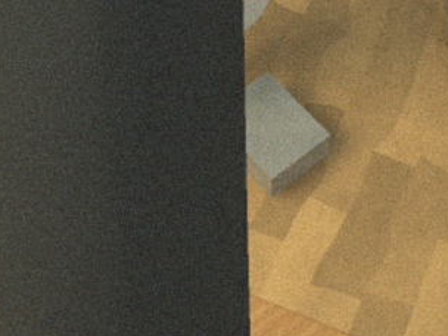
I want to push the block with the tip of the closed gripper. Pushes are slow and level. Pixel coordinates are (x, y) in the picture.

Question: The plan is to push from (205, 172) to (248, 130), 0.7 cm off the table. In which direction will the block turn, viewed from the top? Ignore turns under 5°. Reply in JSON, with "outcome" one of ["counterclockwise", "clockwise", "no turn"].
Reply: {"outcome": "clockwise"}
